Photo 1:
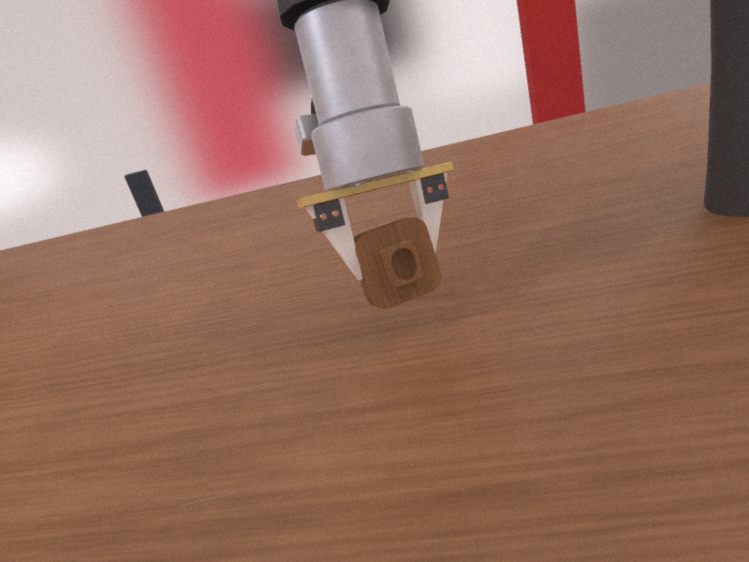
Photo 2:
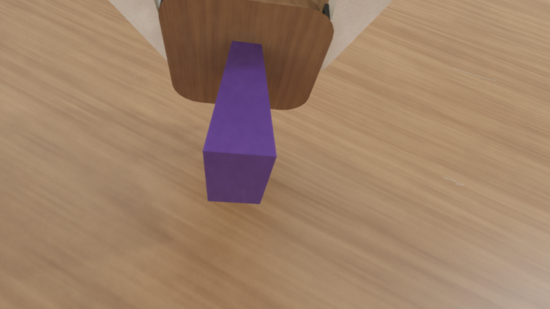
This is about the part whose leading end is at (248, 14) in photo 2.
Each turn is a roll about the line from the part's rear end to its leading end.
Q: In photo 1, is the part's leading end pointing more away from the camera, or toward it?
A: Toward

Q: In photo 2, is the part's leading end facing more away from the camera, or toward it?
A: Away

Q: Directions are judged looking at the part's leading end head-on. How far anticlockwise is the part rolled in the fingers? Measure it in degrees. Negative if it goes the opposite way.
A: 5

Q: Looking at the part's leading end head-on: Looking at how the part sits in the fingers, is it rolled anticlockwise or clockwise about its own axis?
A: Anticlockwise

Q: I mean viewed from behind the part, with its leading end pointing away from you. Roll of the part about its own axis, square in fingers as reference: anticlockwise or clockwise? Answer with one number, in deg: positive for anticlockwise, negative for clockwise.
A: -5
